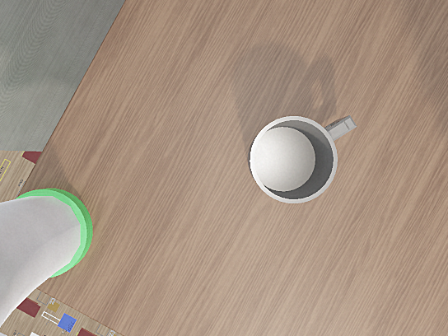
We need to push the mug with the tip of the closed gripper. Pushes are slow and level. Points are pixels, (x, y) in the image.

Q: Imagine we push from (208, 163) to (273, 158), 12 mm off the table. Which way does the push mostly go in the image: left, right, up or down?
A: right

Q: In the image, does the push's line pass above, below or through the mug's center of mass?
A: Through it

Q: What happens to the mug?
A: It slides along with almost no turn.
